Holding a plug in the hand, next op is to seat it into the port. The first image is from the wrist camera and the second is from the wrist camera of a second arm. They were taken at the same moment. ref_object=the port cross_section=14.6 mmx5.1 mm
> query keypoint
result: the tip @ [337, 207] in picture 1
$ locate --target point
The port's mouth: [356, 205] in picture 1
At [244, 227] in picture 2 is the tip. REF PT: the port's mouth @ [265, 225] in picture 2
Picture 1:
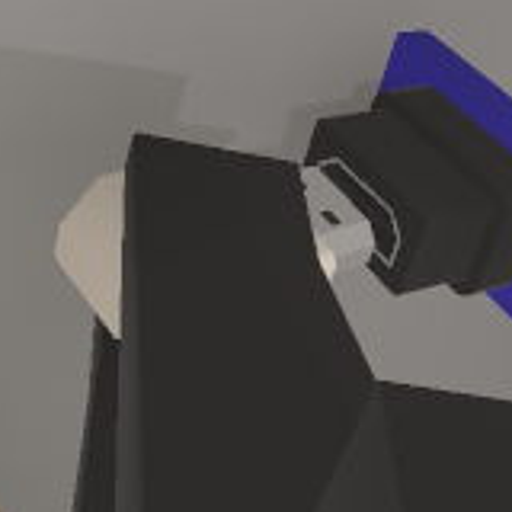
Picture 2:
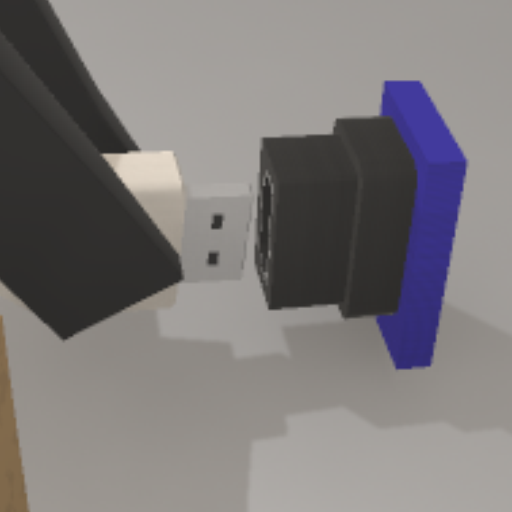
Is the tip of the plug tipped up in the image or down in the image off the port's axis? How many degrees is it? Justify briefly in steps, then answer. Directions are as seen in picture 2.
Tip at [244, 227]
10 mm back along its center line: [167, 231]
If it were straight, that would be at [167, 233]
The difference has a component of 1.9 px up in the image
At about 7.83 px/mm, that's 1.9 / 7.83 = 0.2 mm
Its rear end leans asin(0.2 / 10) = 1° that way, so its tip points down in the image
So: Down, 1 deg
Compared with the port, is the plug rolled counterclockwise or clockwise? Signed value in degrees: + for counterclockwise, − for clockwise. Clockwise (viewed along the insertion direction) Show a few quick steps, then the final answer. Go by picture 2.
Across its tip, its midline runs from [238, 268] to [250, 184]
Matched to the port, that would run from [239, 270] to [249, 182]
So it's rolled about 4° clockwise
So: -4
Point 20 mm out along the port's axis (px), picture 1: [210, 235]
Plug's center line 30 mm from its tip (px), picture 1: [110, 272]
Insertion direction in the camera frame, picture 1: [0.83, -0.16, 0.53]
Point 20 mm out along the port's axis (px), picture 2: [110, 237]
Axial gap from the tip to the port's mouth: 2.7 mm
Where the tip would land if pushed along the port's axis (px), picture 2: [265, 226]
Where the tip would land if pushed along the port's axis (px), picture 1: [356, 203]
